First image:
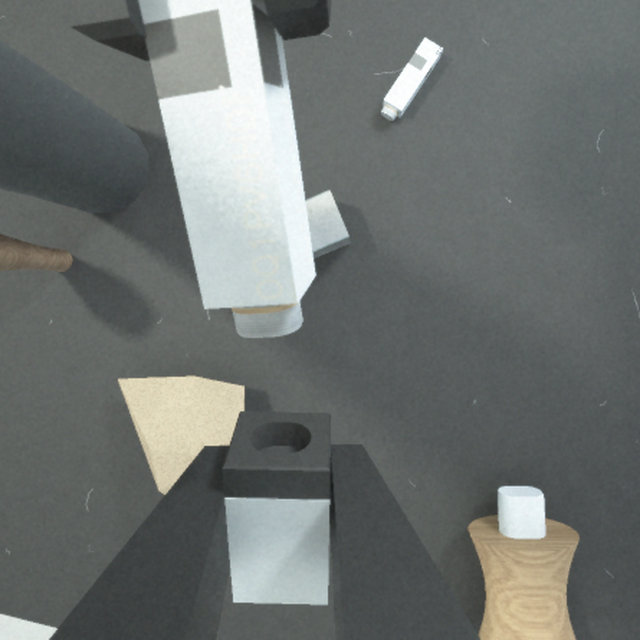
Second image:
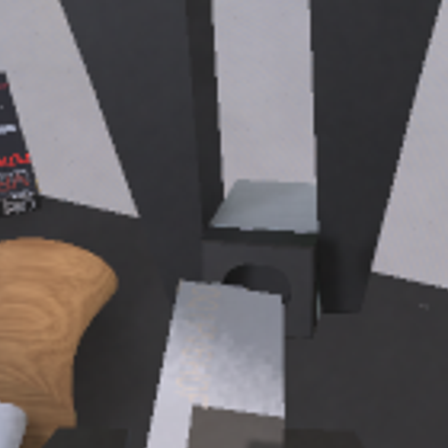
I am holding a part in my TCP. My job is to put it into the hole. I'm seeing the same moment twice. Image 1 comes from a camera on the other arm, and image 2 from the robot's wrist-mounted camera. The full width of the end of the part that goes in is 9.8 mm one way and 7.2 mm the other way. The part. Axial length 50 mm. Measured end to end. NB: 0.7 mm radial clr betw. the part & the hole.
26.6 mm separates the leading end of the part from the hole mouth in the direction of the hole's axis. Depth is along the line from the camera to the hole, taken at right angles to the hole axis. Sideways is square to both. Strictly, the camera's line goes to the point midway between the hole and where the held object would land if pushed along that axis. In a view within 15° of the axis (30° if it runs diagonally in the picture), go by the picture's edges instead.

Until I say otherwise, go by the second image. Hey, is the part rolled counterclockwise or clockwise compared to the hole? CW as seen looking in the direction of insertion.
clockwise
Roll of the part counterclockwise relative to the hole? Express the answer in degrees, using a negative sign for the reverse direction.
-9
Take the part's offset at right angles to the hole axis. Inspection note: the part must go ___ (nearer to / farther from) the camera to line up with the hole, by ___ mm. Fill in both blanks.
Farther from, 8.2 mm
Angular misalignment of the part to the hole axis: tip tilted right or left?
left
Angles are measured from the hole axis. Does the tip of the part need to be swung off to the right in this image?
Yes.
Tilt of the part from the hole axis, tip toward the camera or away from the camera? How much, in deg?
0°
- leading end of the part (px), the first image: [270, 327]
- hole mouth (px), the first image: [280, 437]
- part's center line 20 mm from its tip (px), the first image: [245, 189]
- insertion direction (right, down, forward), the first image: [-0.01, 0.94, 0.35]
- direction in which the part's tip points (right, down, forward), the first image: [0.13, 0.95, 0.29]
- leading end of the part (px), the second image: [225, 308]
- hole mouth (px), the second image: [256, 290]
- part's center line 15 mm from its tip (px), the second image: [219, 369]
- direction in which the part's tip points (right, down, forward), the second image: [-0.02, -0.25, 0.97]
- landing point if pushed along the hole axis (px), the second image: [257, 237]
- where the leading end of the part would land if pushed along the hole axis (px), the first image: [275, 472]
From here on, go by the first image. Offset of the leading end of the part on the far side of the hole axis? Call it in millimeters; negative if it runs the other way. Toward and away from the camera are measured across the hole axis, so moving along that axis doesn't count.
-8.7
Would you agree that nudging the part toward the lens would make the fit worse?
Yes
